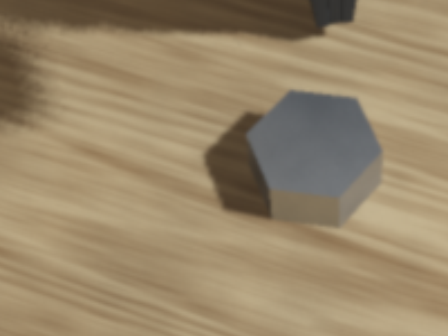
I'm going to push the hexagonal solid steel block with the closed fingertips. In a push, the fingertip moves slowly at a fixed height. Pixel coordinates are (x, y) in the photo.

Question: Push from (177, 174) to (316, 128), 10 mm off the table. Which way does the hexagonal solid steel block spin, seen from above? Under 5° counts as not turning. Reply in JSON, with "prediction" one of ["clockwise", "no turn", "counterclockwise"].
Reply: {"prediction": "clockwise"}
